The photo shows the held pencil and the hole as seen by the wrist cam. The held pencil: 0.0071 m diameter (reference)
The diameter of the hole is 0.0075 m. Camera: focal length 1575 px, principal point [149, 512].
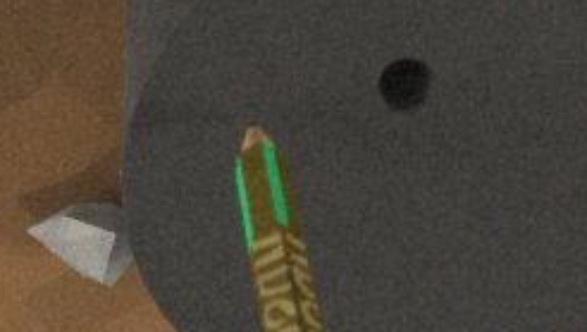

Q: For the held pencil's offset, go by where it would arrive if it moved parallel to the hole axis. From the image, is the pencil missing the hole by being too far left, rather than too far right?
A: Yes
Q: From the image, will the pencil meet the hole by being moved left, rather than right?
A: No
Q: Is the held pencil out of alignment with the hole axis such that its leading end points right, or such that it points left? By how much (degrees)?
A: left, 1.4°
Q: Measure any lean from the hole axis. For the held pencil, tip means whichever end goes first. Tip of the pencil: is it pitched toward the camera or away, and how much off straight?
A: Toward, 4.7°
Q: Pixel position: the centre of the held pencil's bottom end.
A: [252, 123]
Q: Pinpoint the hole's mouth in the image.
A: [405, 86]
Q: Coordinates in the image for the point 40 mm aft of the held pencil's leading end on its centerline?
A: [283, 287]
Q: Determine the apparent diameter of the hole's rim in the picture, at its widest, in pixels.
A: 56 px
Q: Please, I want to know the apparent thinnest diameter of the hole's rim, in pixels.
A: 49 px
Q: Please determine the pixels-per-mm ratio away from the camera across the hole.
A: 6.7
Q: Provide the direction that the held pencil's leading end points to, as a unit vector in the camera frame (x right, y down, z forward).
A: [-0.05, -0.68, 0.73]
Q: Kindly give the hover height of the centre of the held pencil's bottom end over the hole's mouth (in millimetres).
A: 2 mm
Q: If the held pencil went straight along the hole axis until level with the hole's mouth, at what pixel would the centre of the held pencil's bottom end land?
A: [251, 116]
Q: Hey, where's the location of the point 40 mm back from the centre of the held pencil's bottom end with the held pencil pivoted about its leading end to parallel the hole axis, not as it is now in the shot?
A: [269, 267]
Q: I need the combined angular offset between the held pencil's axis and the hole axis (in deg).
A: 4.9°
